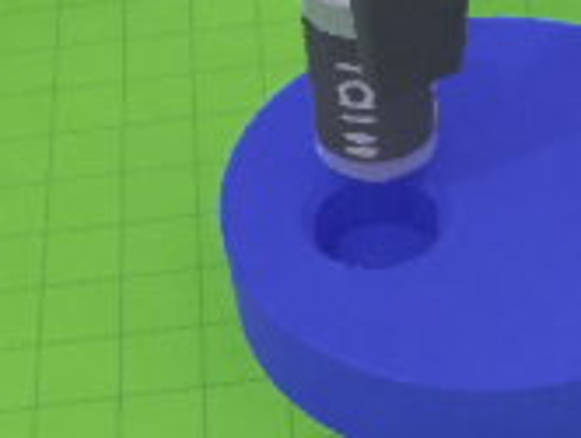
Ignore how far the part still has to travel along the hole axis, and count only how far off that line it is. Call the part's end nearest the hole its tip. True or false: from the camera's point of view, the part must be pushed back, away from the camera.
False

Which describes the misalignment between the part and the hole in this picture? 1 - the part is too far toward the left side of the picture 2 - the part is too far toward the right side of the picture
2
